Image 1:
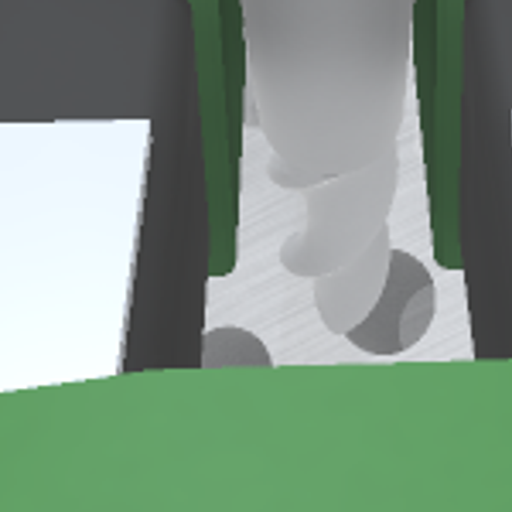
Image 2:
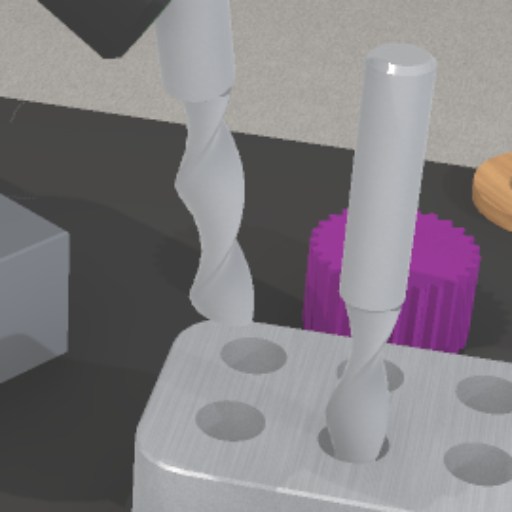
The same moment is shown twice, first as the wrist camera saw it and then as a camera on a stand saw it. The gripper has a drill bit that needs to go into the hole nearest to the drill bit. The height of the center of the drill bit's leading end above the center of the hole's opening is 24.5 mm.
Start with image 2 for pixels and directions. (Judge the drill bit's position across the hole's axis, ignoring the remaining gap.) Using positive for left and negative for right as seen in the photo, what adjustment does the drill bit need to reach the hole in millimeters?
-2.8 mm
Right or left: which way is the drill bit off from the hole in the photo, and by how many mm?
Left, 2.8 mm
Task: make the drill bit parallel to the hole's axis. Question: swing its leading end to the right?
No
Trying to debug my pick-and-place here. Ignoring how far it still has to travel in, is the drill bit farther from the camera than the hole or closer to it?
Closer
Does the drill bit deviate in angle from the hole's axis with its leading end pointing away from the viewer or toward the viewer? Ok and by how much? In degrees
19 degrees away
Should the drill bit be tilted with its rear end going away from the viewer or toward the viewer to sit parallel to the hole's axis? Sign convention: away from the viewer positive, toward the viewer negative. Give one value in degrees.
19
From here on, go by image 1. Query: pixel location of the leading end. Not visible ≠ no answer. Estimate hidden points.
[335, 283]
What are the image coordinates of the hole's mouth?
[385, 301]
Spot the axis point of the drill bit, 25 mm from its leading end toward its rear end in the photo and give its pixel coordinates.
[334, 220]
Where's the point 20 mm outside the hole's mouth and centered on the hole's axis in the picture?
[329, 274]
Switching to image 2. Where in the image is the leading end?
[223, 312]
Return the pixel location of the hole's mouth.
[230, 420]
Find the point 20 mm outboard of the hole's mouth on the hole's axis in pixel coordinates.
[237, 330]
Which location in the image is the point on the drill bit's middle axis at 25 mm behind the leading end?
[213, 218]
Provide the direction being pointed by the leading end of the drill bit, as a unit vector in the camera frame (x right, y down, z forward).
[0.13, 0.63, 0.77]
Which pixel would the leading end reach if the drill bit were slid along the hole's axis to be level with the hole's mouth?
[215, 422]
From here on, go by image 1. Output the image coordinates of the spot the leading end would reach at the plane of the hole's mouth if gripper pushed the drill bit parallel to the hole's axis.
[404, 315]
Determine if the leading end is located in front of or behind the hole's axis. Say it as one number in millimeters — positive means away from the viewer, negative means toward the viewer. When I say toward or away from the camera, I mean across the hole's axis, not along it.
-3.0
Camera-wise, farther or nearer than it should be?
Nearer
